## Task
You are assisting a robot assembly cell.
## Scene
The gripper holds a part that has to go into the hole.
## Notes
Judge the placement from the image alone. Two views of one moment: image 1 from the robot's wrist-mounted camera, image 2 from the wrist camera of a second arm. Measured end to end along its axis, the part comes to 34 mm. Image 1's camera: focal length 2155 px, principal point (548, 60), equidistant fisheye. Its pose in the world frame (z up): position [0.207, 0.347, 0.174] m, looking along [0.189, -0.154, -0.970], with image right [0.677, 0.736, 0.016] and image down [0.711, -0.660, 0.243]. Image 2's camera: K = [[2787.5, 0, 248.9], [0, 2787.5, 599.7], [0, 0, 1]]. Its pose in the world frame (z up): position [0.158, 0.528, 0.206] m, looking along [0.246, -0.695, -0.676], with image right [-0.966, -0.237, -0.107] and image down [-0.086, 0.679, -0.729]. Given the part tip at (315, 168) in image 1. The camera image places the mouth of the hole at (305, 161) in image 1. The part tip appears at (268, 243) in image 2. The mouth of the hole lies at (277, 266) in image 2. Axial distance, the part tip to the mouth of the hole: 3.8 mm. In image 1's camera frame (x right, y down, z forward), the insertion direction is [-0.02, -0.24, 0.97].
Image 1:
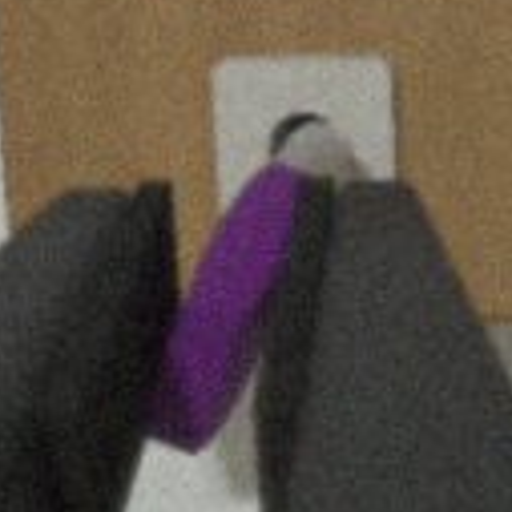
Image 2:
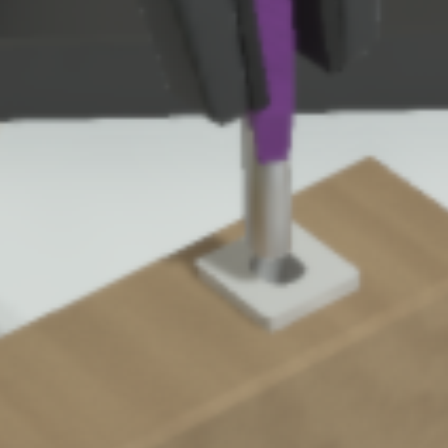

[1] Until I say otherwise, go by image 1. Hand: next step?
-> Swing the part's rear end 5 deg right and 2 deg toward the camera, pivoting on its tip. Twist it 21 deg counterclockwise, as seen from its rear end. Move the part 1 mm left and 1 mm away from the camera. Then push it straight in.
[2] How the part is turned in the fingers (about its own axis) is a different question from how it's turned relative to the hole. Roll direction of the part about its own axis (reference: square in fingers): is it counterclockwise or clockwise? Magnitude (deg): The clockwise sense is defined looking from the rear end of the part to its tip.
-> Clockwise, 21 deg
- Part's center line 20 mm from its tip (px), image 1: (248, 280)
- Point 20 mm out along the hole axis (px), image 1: (272, 265)
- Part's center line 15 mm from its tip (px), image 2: (264, 109)
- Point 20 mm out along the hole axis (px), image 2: (256, 96)
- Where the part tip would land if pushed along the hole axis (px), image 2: (272, 273)
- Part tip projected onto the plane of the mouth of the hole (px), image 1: (320, 151)
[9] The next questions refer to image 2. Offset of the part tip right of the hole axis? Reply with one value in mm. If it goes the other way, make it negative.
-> -1
